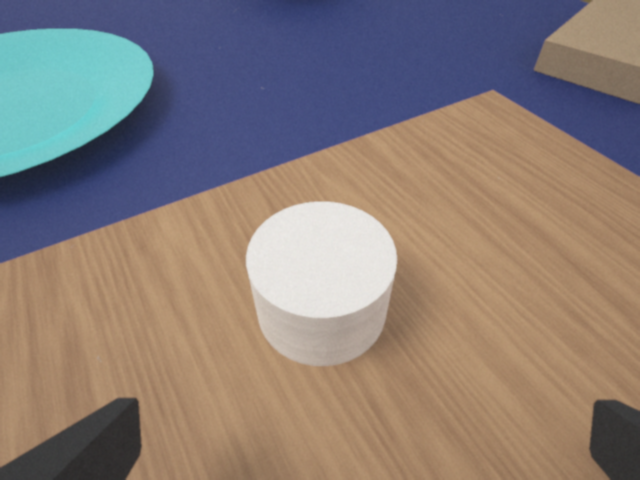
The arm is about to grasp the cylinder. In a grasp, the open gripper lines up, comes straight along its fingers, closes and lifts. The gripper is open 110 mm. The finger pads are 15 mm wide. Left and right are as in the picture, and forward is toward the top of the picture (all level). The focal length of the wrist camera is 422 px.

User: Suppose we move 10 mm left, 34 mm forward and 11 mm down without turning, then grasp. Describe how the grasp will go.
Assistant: A finger catches its edge, and pushes it aside.

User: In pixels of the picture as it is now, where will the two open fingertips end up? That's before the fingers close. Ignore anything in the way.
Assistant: (151, 327) and (497, 328)

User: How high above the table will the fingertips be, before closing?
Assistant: 24 mm

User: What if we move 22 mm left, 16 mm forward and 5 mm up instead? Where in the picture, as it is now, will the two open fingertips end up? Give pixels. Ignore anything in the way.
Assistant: (67, 355) and (489, 356)

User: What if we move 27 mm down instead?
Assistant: (170, 456) and (546, 458)

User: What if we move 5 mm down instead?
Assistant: (145, 430) and (580, 432)

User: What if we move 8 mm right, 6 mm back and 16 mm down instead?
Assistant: (183, 468) and (601, 470)
